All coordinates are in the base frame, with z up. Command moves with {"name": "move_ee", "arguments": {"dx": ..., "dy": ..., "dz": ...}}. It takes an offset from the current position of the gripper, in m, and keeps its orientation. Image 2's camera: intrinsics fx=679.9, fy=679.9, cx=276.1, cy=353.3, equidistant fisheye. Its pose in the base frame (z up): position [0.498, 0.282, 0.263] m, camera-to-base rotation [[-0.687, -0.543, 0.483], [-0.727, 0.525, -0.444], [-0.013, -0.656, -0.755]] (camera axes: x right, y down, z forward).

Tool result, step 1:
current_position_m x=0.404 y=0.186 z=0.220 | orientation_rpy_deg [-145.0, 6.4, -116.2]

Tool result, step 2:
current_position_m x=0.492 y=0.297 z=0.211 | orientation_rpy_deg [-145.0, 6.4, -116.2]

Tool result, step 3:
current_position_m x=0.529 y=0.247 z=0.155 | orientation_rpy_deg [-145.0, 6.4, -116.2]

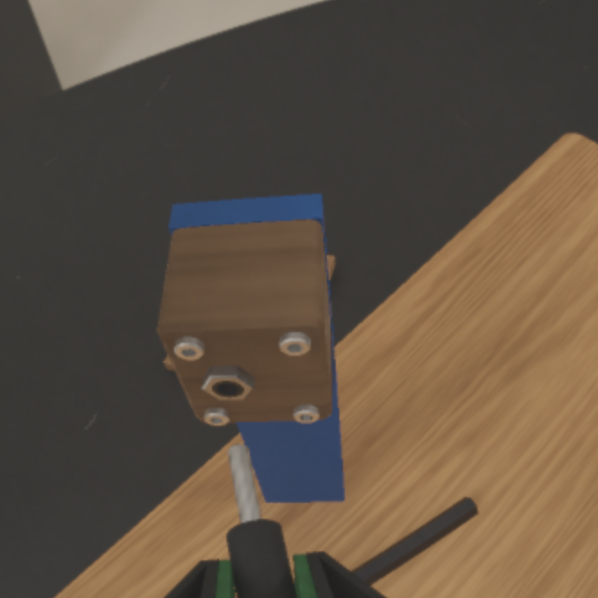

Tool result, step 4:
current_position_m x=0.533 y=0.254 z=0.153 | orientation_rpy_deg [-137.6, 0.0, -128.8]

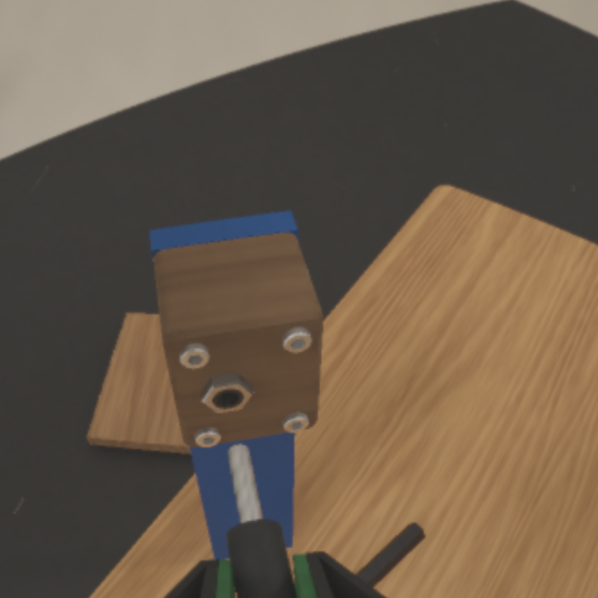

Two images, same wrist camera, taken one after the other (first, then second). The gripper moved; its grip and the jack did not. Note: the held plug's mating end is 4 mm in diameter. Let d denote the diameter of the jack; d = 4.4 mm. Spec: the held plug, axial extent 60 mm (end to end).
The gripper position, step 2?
x=0.492 y=0.297 z=0.211
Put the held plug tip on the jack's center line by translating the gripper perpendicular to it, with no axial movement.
{"name": "move_ee", "arguments": {"dx": 0.000, "dy": 0.000, "dz": 0.000}}
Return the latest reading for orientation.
[-137.6, 0.0, -128.8]
